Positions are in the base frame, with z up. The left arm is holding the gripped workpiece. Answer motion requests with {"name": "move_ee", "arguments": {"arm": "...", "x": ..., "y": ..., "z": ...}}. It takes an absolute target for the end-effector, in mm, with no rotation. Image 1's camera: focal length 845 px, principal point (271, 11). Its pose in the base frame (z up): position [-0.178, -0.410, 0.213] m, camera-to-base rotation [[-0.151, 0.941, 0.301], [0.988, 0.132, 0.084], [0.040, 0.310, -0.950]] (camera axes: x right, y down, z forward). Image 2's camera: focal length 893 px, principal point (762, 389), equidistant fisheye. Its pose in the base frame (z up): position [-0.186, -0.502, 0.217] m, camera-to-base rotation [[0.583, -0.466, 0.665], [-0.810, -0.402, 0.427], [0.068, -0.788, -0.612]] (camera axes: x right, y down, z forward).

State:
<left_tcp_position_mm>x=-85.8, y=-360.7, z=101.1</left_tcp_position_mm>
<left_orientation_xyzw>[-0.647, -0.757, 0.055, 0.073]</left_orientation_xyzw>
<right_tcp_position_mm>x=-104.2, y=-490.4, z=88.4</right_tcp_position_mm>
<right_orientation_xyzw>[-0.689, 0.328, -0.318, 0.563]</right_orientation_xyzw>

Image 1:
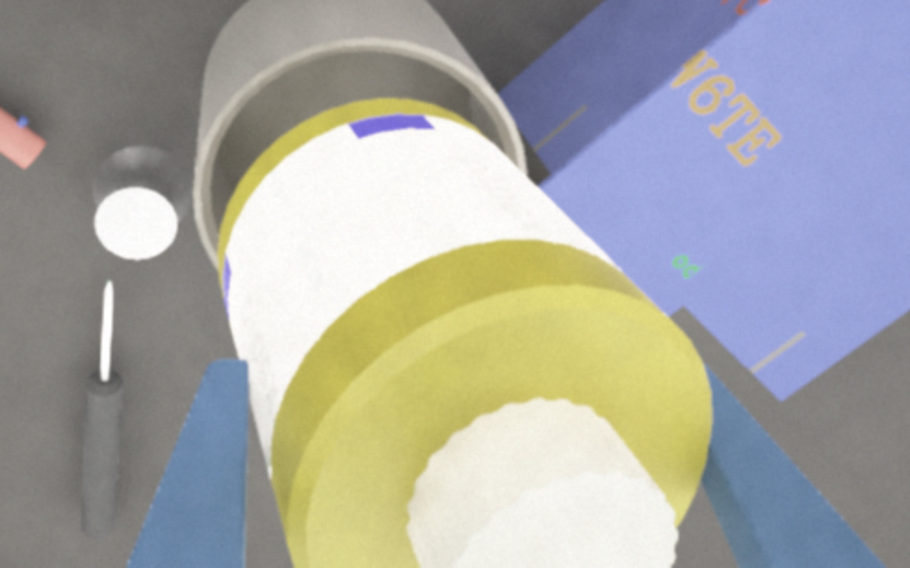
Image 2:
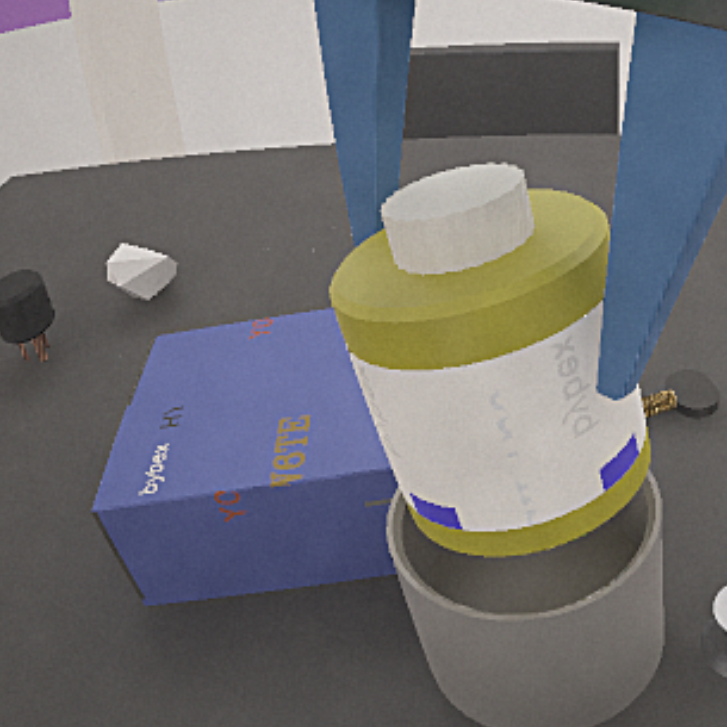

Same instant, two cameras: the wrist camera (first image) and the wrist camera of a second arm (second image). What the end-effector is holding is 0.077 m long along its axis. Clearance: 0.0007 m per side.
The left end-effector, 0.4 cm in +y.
{"name": "move_ee", "arguments": {"arm": "left", "x": -85.8, "y": -356.7, "z": 101.1}}
